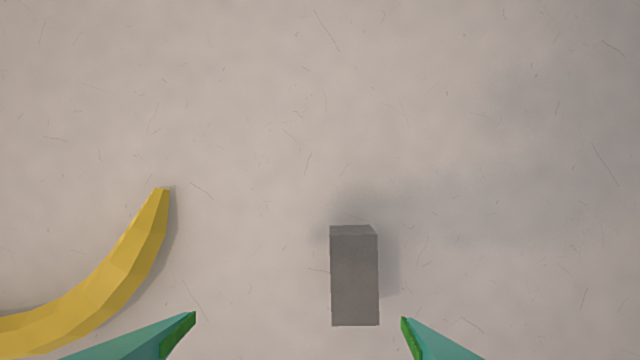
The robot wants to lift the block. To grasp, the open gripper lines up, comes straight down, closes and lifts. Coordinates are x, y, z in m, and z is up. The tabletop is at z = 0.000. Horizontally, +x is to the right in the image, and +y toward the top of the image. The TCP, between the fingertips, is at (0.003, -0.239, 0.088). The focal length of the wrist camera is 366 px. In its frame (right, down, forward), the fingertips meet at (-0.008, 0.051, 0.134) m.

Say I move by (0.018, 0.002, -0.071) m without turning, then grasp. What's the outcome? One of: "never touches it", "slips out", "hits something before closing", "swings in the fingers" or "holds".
holds

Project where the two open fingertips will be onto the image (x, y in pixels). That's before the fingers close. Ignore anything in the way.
(275, 263) and (409, 266)
